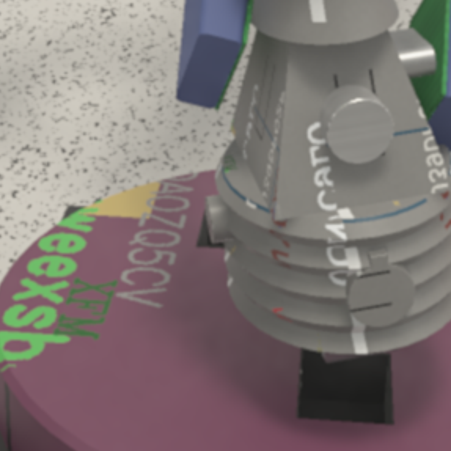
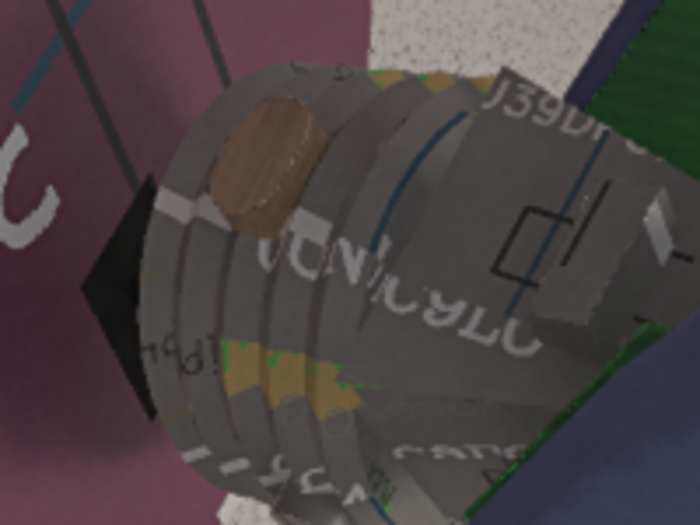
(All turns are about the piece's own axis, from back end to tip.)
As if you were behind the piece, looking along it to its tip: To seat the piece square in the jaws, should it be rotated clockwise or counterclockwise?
clockwise
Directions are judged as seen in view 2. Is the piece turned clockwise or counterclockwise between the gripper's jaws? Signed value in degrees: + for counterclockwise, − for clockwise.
8
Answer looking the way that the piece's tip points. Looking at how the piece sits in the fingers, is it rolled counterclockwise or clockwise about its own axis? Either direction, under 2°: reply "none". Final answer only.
counterclockwise
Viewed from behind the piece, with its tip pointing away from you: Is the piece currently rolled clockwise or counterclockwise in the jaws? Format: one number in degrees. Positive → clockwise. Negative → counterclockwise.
-8
